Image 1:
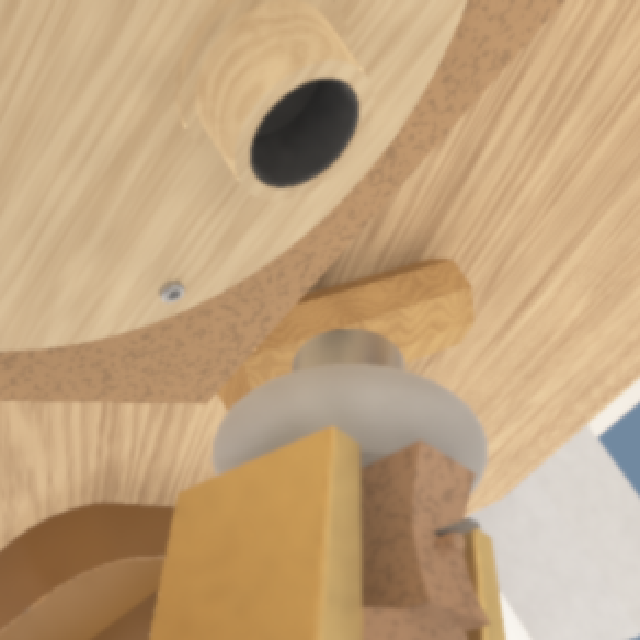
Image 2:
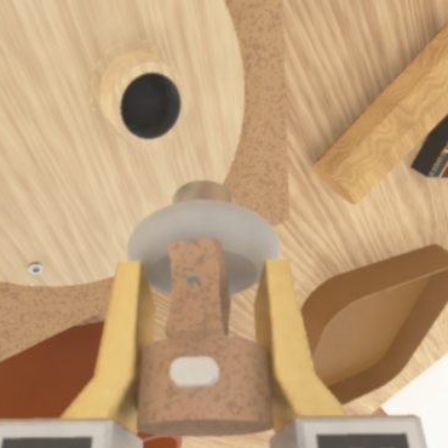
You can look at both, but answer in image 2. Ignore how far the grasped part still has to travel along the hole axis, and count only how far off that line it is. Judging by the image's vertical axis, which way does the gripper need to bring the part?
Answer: Up

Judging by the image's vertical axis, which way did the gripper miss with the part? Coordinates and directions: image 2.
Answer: Down

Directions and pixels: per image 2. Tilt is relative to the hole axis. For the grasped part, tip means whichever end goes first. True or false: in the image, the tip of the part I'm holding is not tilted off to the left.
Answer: True

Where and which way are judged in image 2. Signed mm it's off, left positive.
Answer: -1 mm

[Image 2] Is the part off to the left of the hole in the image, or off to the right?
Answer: It's off to the right.

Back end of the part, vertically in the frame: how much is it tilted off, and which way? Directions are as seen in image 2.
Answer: 19°, down
